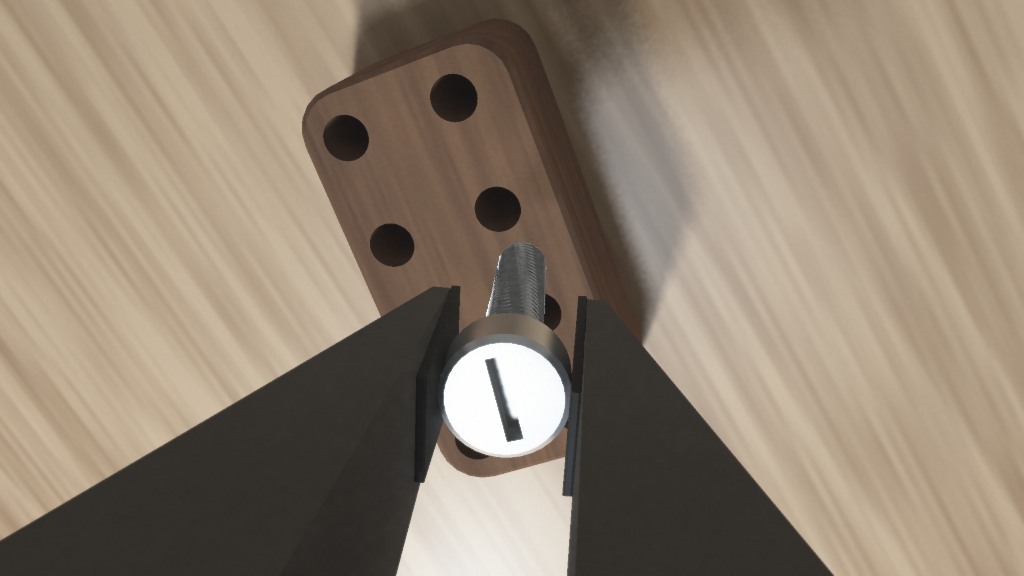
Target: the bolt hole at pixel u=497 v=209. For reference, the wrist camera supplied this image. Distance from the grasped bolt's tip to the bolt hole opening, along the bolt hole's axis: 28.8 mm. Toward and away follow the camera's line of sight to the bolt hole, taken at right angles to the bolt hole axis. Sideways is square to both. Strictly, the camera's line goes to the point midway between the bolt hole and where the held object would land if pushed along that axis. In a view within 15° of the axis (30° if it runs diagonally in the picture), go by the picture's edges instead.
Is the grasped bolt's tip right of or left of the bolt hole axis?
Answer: Right
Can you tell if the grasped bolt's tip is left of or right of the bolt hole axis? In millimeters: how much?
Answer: Right, 9.8 mm
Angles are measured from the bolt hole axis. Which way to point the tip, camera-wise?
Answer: Toward the camera.
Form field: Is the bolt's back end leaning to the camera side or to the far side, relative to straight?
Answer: The back end leans 4° to the camera side.
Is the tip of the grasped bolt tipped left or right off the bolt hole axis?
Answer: Left
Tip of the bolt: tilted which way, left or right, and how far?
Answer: 4° to the left
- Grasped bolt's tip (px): (522, 264)
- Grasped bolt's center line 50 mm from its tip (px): (510, 356)
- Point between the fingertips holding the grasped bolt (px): (516, 336)
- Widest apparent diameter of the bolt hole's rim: 47 px
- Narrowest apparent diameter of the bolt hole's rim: 44 px
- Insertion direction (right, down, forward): [0.13, -0.34, 0.93]
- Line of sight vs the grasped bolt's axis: 17°
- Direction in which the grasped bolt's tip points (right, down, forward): [0.04, -0.31, 0.95]
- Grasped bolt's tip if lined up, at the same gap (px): (476, 248)
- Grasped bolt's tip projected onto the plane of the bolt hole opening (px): (538, 223)
